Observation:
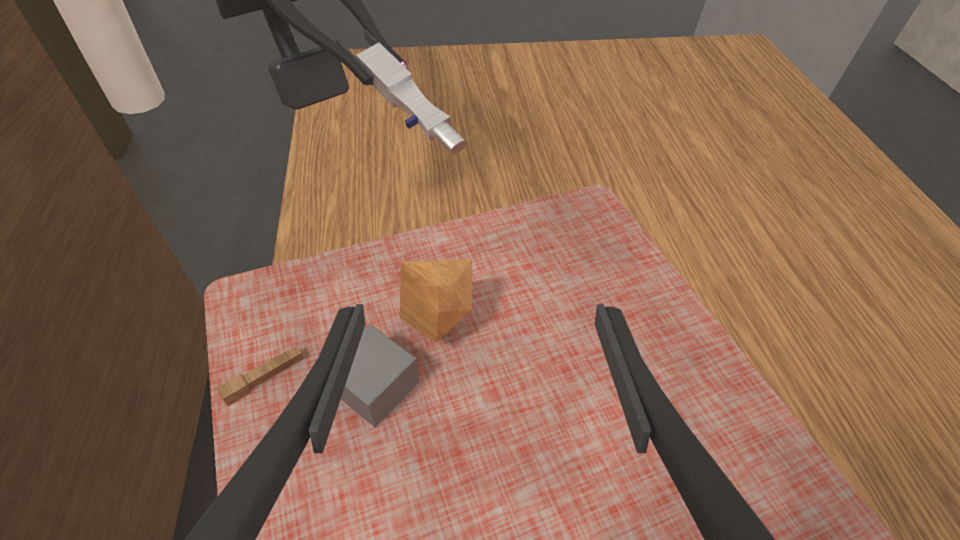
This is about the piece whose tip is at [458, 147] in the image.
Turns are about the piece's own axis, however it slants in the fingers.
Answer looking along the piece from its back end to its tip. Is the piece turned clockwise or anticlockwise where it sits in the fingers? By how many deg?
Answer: Clockwise, 12 deg

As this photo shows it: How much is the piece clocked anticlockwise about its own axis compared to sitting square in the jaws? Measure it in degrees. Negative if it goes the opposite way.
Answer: 12
